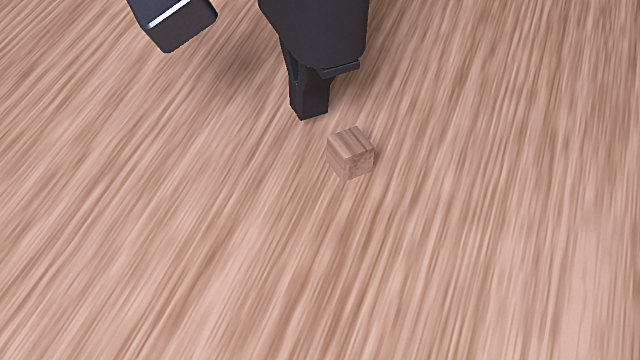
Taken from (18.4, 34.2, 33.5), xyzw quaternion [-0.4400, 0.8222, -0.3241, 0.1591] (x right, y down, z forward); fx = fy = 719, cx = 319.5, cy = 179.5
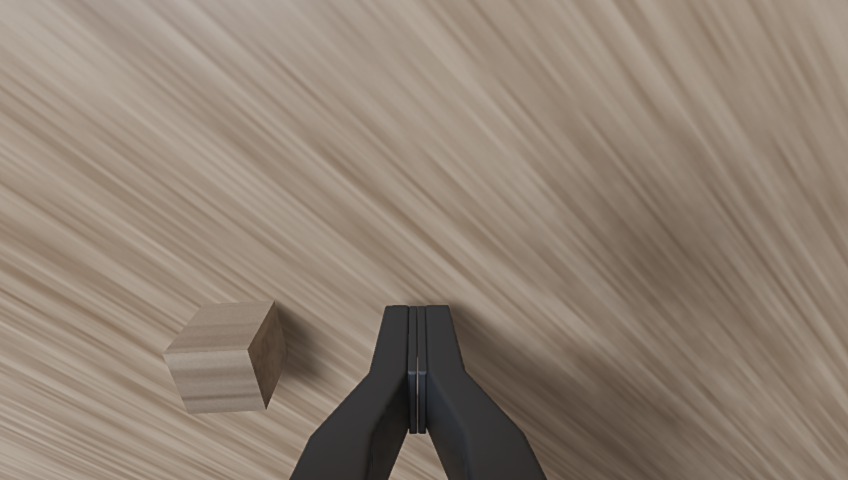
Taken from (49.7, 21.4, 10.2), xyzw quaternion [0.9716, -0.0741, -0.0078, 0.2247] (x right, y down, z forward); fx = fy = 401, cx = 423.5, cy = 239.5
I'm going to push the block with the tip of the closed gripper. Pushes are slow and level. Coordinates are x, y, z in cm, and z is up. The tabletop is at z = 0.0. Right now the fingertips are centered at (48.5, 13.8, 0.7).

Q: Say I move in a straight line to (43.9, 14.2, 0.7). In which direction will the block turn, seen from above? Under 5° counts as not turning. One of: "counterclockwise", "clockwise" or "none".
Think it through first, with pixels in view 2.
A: The push goes from (417, 333) to (264, 342).
In view 2, it goes mostly left.
The center of mass is at (233, 354). Projected to the push's height, it's at (238, 345).
The push's line passes through the center of mass.
Pushing left, through the center of mass, slides it with almost no turn.
Answer: none

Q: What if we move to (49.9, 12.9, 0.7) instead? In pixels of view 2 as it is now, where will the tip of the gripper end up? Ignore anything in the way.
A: (468, 351)

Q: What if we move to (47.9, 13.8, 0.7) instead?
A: (396, 336)

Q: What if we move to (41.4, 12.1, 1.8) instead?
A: (189, 433)

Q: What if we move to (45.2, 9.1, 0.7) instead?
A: (346, 449)
